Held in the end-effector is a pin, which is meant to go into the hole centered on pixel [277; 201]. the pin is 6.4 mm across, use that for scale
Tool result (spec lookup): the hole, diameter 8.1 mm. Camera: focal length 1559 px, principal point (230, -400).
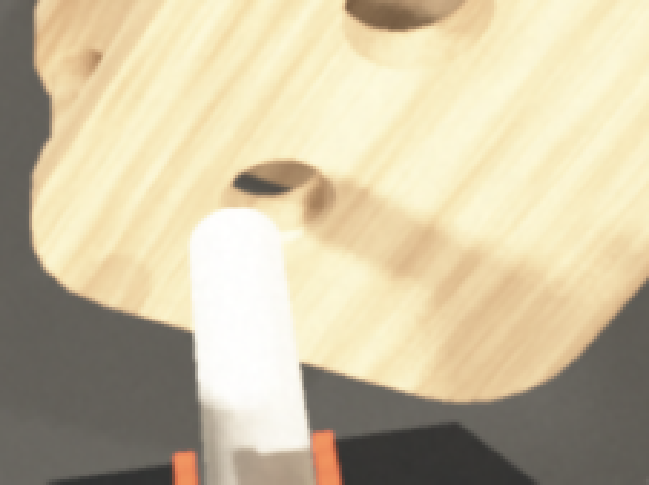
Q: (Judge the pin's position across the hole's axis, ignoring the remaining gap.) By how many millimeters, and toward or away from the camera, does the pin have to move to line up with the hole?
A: 7 mm away from the camera.

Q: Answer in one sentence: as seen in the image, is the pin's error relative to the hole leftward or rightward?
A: Its error is leftward.

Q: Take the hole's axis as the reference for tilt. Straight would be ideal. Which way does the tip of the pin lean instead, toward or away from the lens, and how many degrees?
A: Away from the lens, 7°
